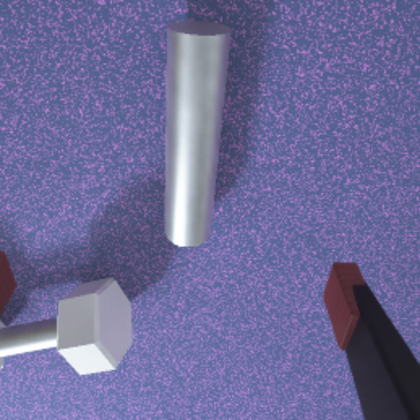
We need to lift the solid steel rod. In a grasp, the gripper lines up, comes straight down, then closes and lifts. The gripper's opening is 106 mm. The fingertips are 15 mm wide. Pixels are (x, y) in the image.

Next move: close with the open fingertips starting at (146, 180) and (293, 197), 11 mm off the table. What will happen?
It swings in the fingers, since they grip too far from its center of mass.
